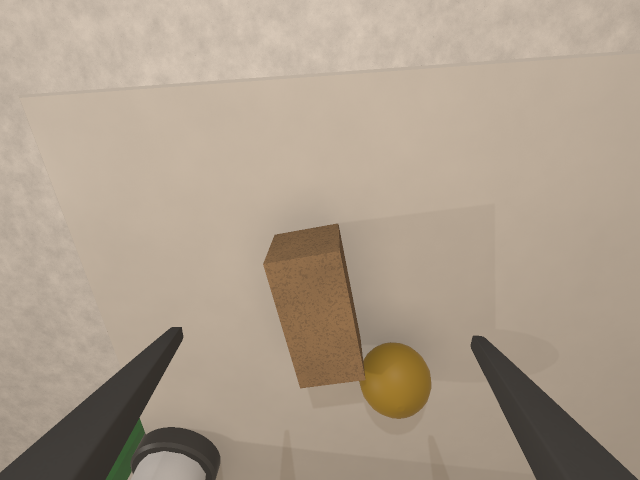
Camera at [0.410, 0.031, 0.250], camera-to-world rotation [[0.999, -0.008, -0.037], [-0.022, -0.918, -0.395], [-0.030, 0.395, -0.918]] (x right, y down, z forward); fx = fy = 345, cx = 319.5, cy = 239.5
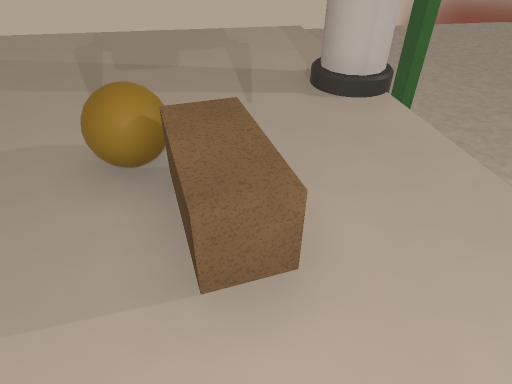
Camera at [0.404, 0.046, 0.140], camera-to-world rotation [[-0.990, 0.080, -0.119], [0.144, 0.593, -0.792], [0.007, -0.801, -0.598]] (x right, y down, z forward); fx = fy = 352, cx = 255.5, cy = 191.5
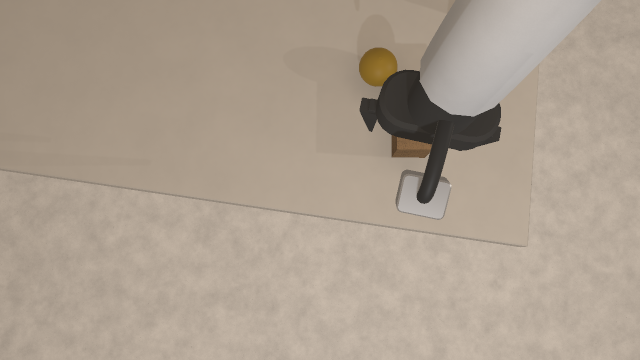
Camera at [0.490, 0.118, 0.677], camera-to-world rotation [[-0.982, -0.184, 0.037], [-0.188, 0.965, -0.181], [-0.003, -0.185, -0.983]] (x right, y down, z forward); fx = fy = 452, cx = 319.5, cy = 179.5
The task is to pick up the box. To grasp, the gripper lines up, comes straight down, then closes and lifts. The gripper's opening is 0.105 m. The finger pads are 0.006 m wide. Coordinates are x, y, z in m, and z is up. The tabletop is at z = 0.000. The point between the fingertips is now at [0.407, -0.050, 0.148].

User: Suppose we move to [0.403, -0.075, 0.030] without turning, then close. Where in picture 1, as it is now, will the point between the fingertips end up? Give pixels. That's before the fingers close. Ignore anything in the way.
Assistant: [323, 256]

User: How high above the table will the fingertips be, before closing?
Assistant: 0.030 m

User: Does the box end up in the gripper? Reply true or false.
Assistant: true
